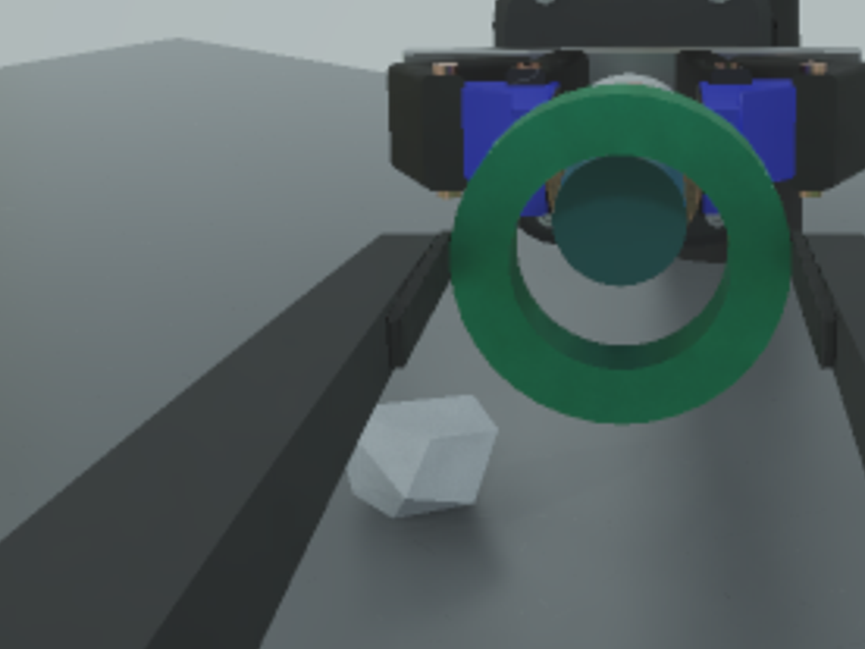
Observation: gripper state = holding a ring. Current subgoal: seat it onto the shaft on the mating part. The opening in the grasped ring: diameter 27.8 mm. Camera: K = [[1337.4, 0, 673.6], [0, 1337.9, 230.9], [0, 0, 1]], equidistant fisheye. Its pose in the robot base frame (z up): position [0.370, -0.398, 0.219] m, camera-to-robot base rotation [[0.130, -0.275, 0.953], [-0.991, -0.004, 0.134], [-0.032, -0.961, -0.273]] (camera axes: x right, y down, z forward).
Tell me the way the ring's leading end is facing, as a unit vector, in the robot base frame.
[0.99, 0.14, -0.03]
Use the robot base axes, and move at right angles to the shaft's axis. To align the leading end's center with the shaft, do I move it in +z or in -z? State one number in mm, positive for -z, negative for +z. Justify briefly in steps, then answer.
Move right ≈ -0.4 mm, along [0.14, -0.99, -0.03]
Move down in the image ≈ -2.2 mm, along [-0.03, 0.03, -1.00]
z: -0.4 × -0.03 + -2.2 × -1.0 = 2.2 mm
So: -2.2
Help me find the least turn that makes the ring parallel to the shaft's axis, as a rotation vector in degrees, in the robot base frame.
[0, 0, 0]
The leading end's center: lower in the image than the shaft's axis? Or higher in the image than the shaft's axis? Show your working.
Leading end at [622, 245], shaft at [619, 221]
Gap along the axis ≈ 4.2 mm
Pushed straight on, it lands at [622, 237]
Its miss has a component of 15.8 px down in the image
Scale that way ≈ 7.25 px/mm
Offset = 15.8 / 7.25 = 2.2 mm
So: Lower
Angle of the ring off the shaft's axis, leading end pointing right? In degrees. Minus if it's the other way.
0
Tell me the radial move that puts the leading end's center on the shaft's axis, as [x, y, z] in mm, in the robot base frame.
[0.0, 0.4, 2.2]
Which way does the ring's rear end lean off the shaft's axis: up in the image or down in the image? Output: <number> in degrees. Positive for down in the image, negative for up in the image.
0
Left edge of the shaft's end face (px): [552, 221]
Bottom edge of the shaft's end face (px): [620, 286]
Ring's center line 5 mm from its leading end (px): [621, 255]
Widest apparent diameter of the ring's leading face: 324 px
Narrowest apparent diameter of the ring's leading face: 312 px
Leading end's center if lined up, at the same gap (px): [618, 228]
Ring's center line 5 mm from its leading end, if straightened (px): [620, 255]
